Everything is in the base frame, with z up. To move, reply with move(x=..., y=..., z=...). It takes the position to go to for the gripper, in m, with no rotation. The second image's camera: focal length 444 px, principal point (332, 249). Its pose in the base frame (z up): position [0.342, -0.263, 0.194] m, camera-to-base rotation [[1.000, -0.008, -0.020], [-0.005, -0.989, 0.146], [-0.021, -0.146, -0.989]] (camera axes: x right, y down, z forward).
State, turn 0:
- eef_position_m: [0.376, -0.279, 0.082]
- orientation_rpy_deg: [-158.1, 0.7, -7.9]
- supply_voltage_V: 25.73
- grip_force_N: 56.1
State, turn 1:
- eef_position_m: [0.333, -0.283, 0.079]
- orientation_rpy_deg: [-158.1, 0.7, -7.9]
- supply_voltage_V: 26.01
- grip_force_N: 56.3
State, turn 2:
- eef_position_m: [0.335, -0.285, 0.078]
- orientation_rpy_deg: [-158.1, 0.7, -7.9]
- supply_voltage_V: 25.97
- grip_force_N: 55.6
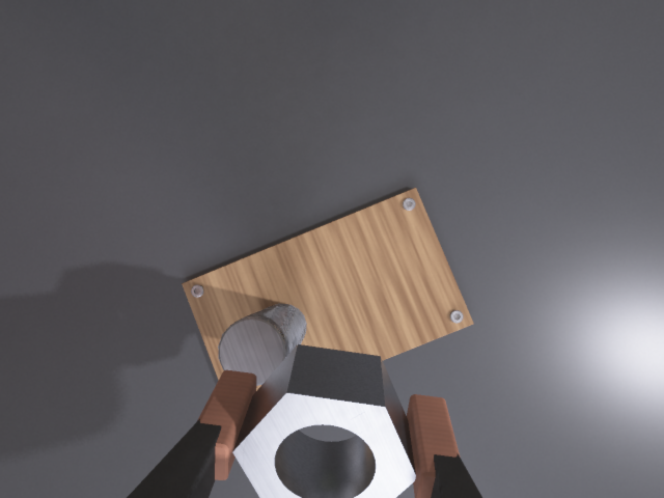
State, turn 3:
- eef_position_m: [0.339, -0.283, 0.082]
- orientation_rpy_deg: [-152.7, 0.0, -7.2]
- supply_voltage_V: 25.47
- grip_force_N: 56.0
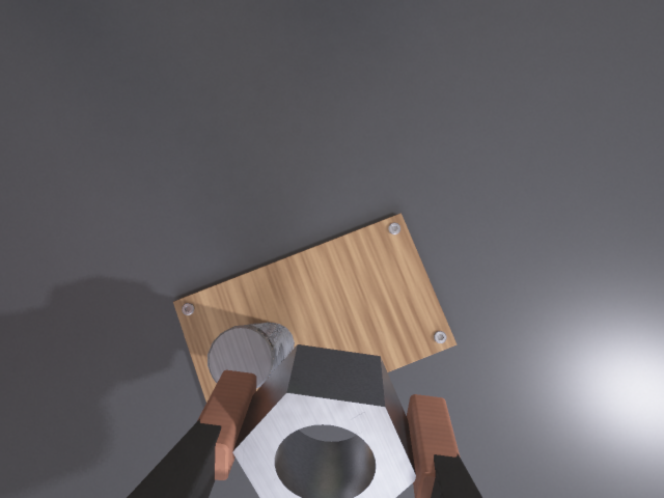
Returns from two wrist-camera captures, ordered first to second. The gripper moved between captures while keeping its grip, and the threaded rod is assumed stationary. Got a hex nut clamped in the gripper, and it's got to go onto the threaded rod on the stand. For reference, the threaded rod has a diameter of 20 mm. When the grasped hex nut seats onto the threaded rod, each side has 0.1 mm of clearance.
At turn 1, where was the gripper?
[0.333, -0.283, 0.079]
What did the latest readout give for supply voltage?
25.47 V
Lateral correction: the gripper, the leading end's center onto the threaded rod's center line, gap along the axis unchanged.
move(x=0.312, y=-0.274, z=0.082)
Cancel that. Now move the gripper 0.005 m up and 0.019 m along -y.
move(x=0.339, y=-0.302, z=0.087)
